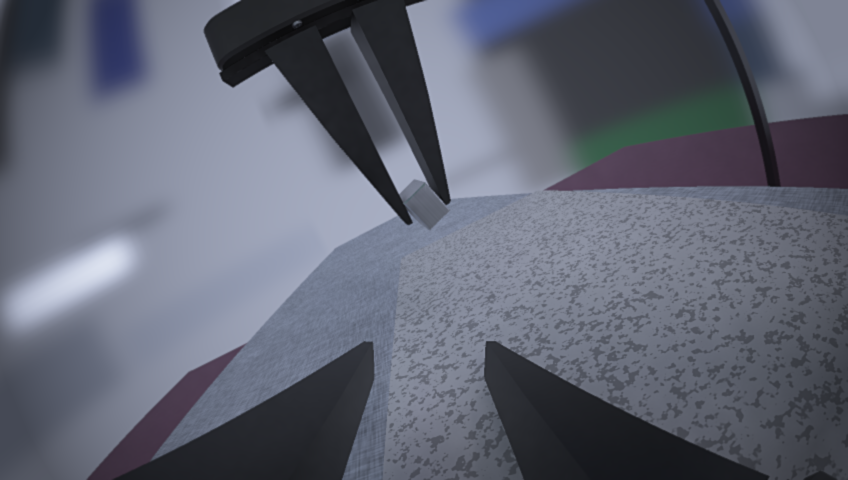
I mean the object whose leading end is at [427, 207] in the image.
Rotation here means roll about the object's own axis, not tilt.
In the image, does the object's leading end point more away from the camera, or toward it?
toward
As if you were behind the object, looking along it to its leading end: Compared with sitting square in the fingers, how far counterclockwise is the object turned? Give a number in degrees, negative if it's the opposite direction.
-17
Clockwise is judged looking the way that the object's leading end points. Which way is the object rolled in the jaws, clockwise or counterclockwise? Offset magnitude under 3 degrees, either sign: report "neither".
clockwise
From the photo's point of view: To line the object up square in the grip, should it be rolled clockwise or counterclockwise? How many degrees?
17 degrees clockwise
